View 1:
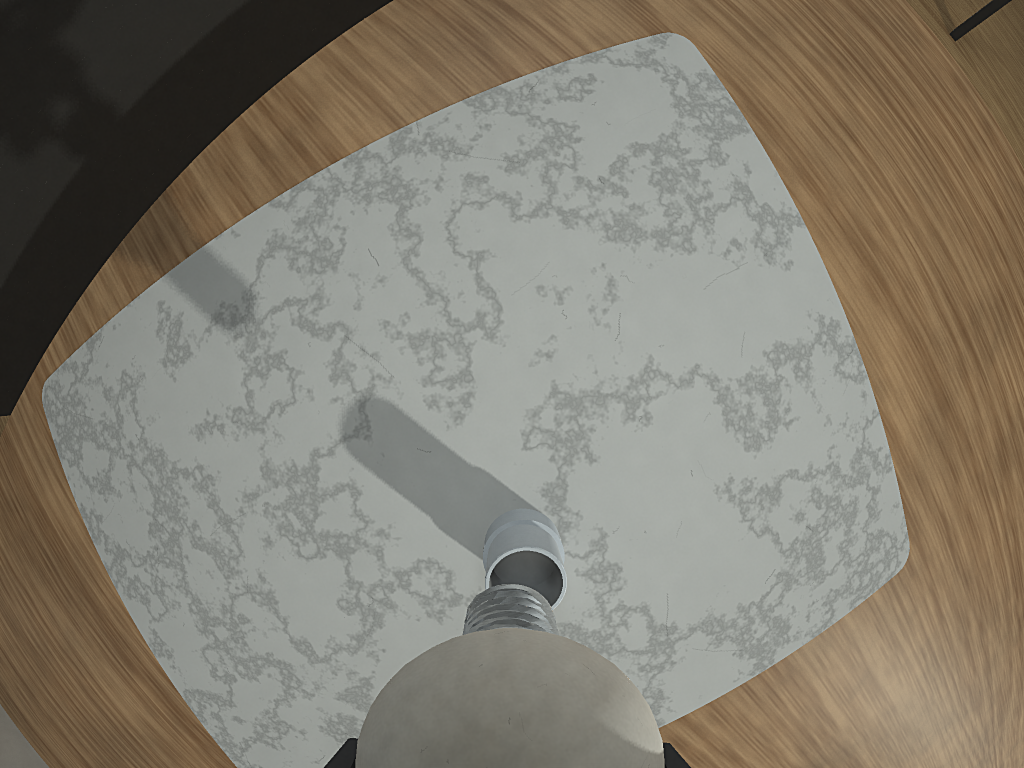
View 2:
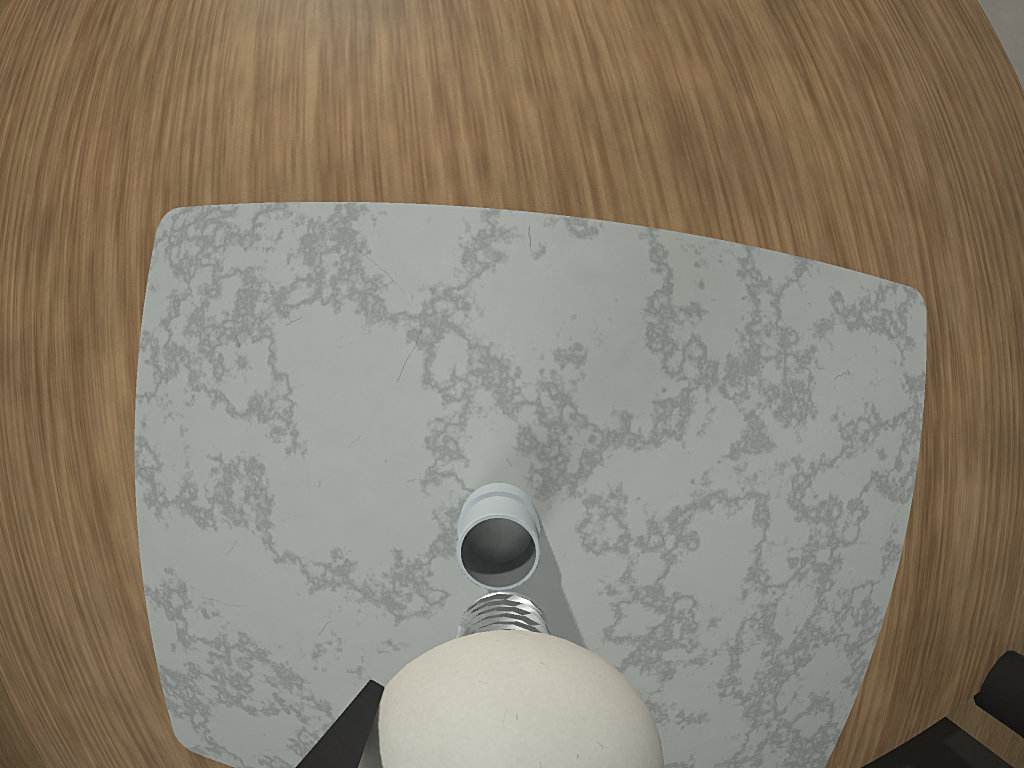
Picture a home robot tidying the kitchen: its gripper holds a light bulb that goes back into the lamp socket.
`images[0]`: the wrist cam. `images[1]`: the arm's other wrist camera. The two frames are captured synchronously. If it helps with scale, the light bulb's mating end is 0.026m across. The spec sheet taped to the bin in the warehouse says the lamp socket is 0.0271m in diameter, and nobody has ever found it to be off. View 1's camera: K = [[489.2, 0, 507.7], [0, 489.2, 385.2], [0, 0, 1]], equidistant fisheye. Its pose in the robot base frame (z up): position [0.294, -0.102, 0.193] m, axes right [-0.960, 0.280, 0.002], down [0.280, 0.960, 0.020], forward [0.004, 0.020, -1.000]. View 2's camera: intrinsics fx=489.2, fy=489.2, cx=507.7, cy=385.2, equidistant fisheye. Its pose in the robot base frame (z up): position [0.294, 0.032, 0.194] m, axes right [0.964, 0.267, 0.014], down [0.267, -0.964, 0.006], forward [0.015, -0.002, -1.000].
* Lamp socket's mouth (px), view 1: (526, 584)
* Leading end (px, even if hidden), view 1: (510, 621)
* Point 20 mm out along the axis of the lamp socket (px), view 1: (528, 608)
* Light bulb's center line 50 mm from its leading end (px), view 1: (510, 739)
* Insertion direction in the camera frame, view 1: [0.00, -0.02, 1.00]
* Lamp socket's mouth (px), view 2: (498, 553)
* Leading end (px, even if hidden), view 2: (503, 628)
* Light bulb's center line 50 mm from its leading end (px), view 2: (508, 741)
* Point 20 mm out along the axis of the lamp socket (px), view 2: (498, 574)
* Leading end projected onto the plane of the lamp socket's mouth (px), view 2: (503, 575)
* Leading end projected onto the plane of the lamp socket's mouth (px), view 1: (509, 568)
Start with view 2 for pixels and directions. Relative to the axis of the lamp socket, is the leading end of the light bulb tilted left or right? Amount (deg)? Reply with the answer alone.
Left, 1 degree
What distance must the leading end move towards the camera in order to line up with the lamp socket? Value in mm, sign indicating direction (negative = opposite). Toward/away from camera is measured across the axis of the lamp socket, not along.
9
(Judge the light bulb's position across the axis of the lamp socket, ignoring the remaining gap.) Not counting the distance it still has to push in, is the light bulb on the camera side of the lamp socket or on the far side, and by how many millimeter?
On the far side, 9 mm.
